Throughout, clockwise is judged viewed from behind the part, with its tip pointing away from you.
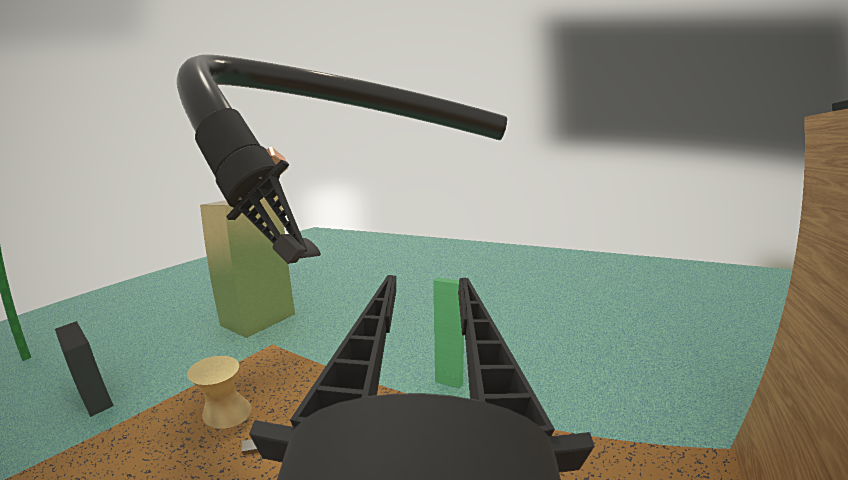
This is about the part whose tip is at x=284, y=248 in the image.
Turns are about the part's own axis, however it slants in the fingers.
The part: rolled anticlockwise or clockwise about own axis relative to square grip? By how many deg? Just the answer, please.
Clockwise, 10.6°

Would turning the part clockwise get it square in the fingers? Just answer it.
No
